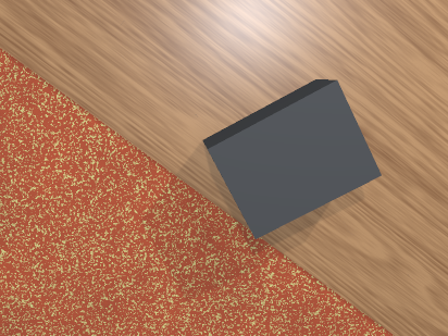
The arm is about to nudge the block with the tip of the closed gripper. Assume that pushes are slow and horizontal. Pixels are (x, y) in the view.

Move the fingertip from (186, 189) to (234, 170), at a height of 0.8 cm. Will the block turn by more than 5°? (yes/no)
no
